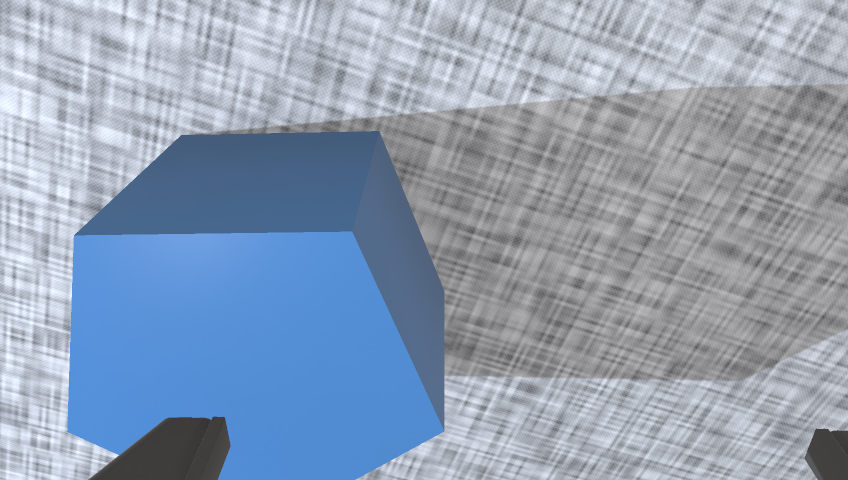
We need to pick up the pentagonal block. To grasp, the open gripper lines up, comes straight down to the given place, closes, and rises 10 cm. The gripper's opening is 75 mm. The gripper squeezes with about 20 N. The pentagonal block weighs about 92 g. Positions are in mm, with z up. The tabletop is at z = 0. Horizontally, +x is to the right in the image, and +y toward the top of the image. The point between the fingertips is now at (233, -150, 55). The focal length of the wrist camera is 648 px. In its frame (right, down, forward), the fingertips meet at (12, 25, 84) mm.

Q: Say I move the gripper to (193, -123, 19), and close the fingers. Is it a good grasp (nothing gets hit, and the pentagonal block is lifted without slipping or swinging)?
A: No

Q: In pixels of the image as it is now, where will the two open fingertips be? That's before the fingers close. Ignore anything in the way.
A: (26, 142) and (487, 147)
